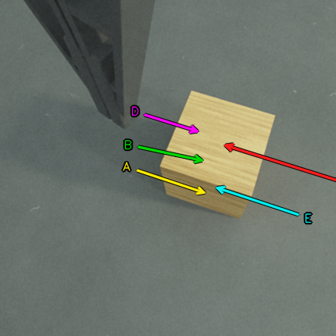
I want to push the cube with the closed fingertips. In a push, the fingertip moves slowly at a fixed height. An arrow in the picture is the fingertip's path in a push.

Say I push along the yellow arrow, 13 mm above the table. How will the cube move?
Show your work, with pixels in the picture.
The push goes from (137, 170) to (203, 192).
In the picture, it goes mostly right.
The center of mass is at (216, 157). Projected to the push's height, it's at (215, 164).
The push's line passes below the center of mass.
Pushing right, below the center of mass, turns it counterclockwise.
Answer: It slides, and turns counterclockwise by about 50° (seen from above).
